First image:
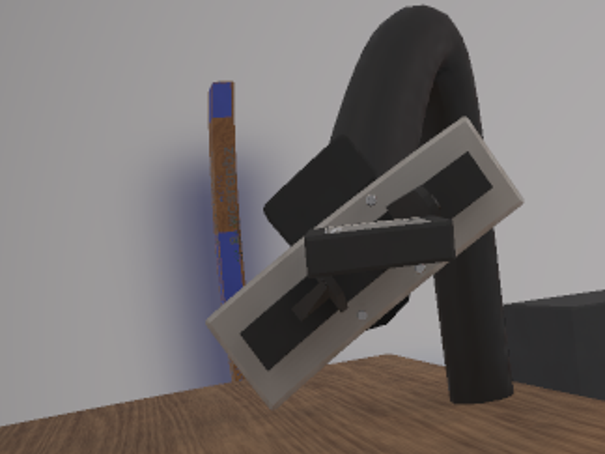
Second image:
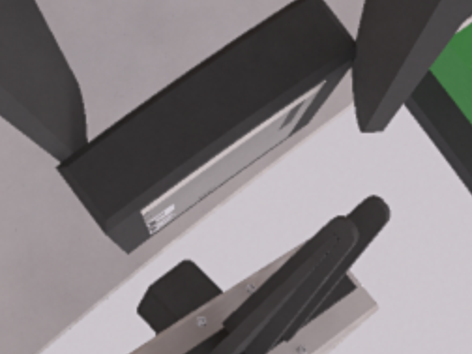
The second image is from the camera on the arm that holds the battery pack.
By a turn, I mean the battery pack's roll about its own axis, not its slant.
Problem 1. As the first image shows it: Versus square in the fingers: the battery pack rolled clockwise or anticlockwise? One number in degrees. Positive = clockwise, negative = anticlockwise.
31

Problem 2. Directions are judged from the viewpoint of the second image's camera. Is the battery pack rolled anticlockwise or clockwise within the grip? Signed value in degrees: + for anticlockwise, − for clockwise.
31

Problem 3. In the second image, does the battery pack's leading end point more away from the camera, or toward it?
Away
